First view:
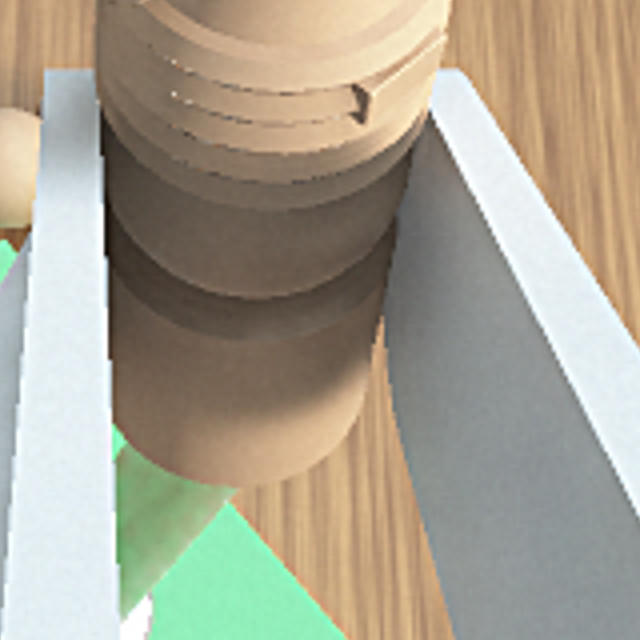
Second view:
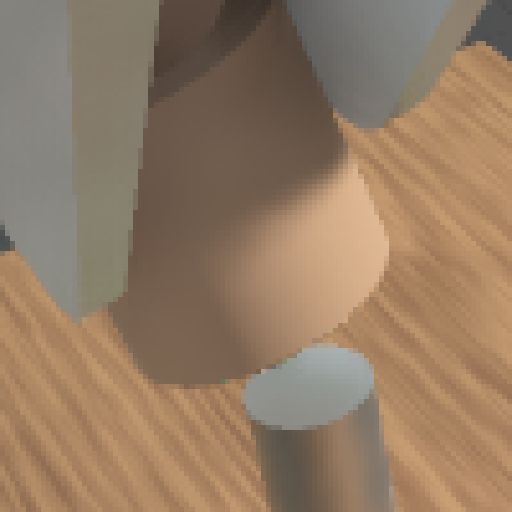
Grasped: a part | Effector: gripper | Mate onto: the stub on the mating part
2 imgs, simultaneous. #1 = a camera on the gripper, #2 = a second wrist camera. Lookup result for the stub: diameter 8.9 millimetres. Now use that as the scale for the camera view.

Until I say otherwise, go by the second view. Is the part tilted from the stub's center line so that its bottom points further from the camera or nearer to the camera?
Nearer
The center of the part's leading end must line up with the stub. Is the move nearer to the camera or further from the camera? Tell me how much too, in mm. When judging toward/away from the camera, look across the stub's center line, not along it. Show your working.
The second view: bottom at [260, 302], stub at [307, 386]
The first view: bottom at [229, 363], stub at [232, 395]
Let g be the gap along the axis, d the offset away from the second view's camera, and s the offset to the right in the second view
s ≈ -1.9 mm
In the second view it looks 6.0 mm out along the axis: 0.8 g + 0.6 d + 0.01 s = 6.0
In the first view it looks 1.5 mm out along the axis: 0.38 g + 0.88 d + 0.28 s = 1.5
Solving: g = 8.6 mm, d = -1.4 mm
So: Further, 1.4 mm
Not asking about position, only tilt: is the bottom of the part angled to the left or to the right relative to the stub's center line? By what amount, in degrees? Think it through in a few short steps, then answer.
Bottom at [260, 302]
10 mm back along its center line: [196, 172]
If it were straight, that would be at [231, 169]
The difference has a component of 34.8 px to the left
At about 16.35 px/mm, that's 34.8 / 16.35 = 2.1 mm
Its rear end leans asin(2.1 / 10) = 12° that way, so its bottom points to the right
So: Right, 12°
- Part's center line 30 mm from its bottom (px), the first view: [259, 95]
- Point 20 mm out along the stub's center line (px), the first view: [306, 296]
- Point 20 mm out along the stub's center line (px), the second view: [255, 129]
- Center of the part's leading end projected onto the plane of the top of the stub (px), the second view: [282, 404]
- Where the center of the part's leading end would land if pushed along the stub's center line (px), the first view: [201, 402]
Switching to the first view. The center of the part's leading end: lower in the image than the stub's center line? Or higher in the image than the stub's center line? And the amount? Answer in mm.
Lower, 0.6 mm
